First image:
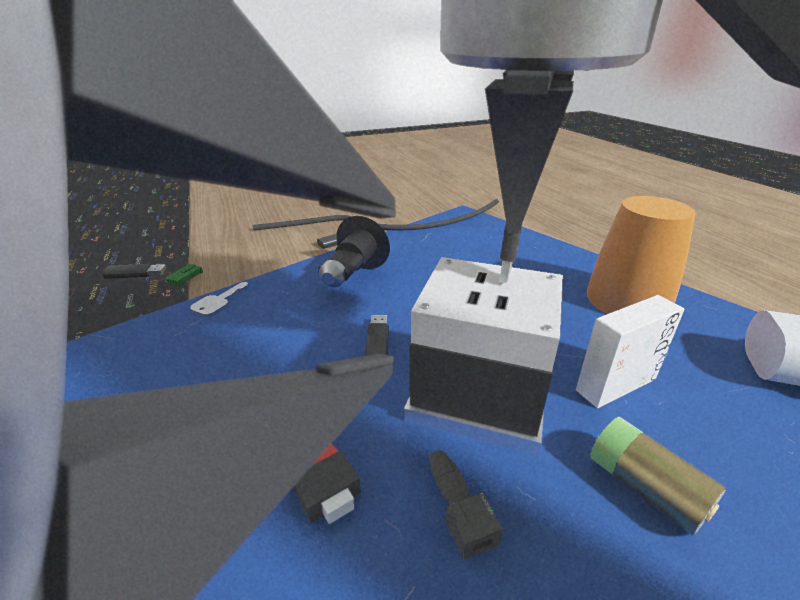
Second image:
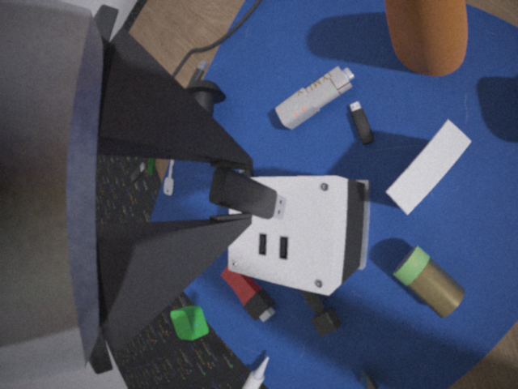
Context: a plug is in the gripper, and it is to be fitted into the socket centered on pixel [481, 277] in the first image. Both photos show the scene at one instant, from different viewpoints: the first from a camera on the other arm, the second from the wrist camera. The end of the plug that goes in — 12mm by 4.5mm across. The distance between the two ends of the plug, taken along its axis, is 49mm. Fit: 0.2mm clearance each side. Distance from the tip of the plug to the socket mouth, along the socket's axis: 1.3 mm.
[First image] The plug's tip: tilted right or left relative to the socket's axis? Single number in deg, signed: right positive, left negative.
-1.9
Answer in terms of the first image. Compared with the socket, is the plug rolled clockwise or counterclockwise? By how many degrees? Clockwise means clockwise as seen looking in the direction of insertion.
clockwise, 1.7°
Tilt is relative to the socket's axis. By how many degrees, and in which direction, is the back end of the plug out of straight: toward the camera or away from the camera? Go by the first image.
12.0°, away from the camera
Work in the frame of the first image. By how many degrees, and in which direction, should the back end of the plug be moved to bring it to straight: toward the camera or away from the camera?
12.0°, toward the camera
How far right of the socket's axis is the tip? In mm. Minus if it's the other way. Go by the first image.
12.5
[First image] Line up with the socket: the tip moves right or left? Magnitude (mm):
left, 12.5 mm
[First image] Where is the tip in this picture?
[504, 279]
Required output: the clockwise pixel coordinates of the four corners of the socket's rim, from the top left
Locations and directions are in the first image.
[478, 271], [487, 273], [483, 283], [474, 282]
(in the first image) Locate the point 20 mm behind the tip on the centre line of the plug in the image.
[510, 243]
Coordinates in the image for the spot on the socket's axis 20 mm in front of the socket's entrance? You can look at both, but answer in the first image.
[484, 244]
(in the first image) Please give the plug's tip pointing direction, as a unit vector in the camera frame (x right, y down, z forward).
[-0.08, 0.93, 0.35]
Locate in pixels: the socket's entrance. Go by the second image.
[263, 207]
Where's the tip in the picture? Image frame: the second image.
[281, 208]
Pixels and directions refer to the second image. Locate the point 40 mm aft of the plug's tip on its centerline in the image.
[233, 190]
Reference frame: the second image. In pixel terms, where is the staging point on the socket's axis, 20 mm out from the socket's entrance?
[240, 207]
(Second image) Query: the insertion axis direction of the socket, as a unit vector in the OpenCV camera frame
[0.60, 0.02, 0.80]
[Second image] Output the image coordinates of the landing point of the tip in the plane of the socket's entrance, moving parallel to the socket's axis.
[282, 208]
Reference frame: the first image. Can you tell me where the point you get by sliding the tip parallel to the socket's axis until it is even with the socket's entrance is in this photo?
[504, 281]
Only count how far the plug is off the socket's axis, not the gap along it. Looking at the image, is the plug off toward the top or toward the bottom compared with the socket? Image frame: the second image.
It's off toward the bottom of the image.
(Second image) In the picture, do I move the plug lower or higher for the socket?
Move it higher in the picture.
